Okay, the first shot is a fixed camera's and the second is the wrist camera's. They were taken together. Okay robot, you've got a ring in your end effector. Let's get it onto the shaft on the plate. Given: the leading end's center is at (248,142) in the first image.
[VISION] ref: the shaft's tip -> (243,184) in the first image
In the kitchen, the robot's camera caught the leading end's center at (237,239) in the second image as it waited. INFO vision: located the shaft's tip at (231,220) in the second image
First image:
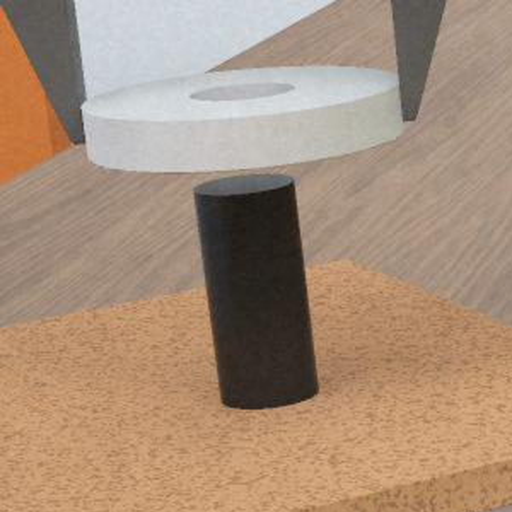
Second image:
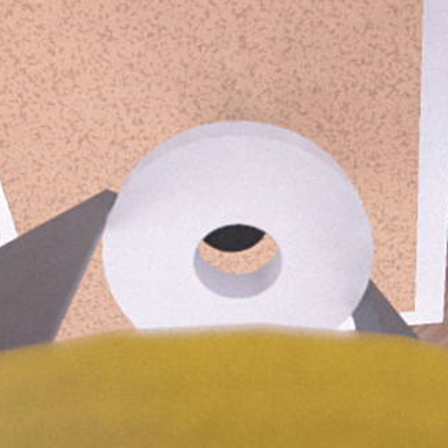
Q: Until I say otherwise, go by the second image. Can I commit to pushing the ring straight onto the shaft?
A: Not yet. Shift the ring 1 mm left. Then guide it straight on.
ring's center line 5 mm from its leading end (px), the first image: (244,111)
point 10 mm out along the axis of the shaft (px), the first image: (235,123)
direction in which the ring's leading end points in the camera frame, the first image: [0.06, 0.96, 0.28]
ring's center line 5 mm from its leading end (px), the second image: (237,253)
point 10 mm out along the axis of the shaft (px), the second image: (230,246)
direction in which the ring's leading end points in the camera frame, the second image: [0.00, -0.39, 0.92]
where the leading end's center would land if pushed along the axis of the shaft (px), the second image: (238,222)
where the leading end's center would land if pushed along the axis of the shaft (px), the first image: (253,183)

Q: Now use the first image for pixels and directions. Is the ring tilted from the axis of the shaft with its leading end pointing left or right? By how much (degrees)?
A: 1° left
